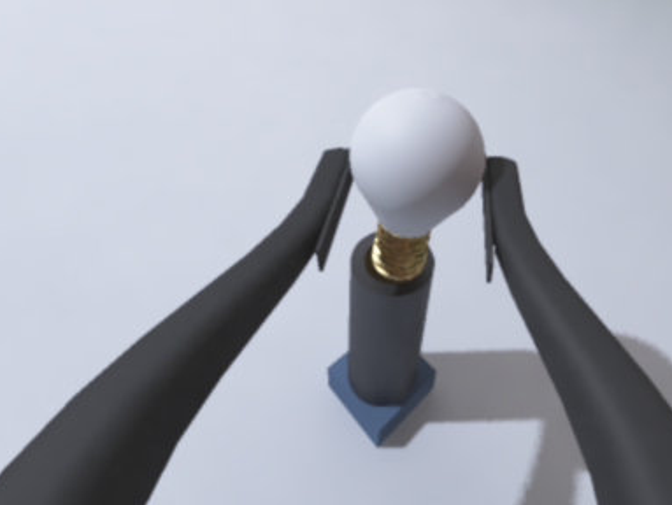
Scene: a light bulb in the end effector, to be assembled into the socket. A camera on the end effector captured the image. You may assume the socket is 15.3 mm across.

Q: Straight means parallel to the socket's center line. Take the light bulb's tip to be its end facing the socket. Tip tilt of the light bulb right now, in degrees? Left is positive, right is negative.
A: +4°

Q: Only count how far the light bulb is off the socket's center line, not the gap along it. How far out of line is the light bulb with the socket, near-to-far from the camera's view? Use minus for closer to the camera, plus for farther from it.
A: -2 mm

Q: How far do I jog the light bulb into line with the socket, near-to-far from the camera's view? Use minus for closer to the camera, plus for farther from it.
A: +2 mm

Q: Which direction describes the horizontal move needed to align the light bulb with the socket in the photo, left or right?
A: Left

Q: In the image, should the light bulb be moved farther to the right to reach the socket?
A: No

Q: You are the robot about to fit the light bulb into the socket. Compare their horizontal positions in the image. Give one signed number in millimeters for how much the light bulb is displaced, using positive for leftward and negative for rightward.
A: -1 mm

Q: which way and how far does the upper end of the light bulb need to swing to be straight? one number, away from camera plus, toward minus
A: -6°

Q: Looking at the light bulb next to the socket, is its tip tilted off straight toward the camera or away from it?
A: Its tip is tilted off toward the camera.

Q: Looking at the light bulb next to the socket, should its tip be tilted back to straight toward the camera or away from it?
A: Its tip should be tilted back away from the camera.
